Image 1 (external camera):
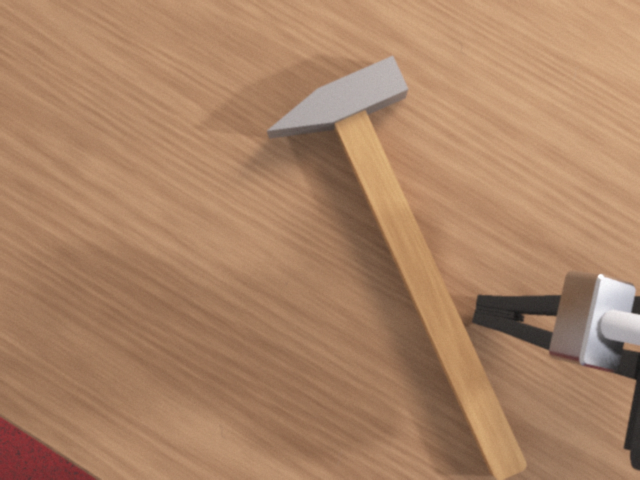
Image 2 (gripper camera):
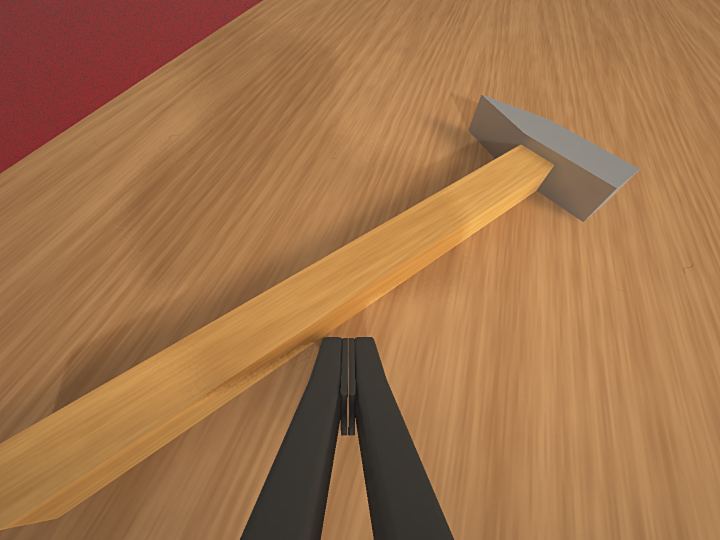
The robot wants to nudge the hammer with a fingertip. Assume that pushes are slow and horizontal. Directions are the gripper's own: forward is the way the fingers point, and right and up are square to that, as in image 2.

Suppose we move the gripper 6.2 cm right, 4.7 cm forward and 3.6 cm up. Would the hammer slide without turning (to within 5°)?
Yes.

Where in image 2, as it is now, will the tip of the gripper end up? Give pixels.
(484, 225)
